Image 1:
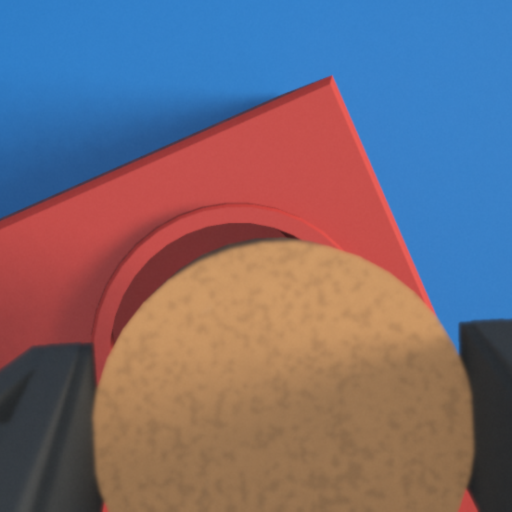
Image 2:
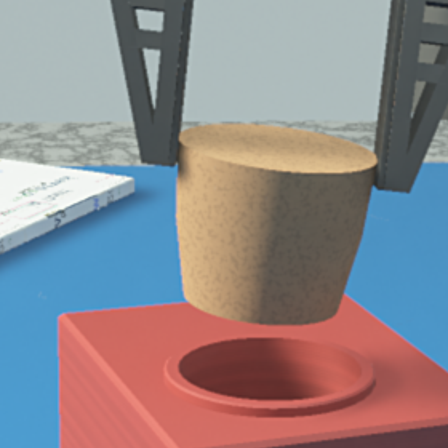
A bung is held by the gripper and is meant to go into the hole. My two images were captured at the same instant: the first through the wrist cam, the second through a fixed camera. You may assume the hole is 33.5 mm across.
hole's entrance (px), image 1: [238, 350]
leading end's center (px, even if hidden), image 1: [266, 365]
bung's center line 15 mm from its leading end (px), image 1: [274, 396]
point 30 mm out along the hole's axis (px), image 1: [271, 405]
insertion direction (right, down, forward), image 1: [-0.11, 0.01, 0.99]
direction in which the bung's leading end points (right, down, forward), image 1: [-0.02, -0.01, 1.00]
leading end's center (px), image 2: [261, 300]
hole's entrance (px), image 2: [270, 367]
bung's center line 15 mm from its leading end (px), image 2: [270, 220]
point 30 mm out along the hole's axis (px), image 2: [274, 208]
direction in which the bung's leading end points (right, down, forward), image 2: [-0.13, 0.94, 0.31]
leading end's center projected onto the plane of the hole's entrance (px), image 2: [259, 368]
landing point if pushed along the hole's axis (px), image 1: [252, 344]
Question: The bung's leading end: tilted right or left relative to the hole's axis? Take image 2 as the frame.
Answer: left
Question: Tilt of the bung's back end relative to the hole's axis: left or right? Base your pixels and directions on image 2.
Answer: right
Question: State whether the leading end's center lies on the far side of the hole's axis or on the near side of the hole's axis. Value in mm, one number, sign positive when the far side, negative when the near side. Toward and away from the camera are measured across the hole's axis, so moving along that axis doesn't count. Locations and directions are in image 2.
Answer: -0.6
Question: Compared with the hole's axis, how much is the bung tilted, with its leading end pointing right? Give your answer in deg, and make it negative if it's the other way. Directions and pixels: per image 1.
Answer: 5
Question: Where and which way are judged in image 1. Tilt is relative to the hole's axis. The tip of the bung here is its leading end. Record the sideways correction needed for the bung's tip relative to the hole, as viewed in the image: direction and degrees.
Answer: Left, 5°
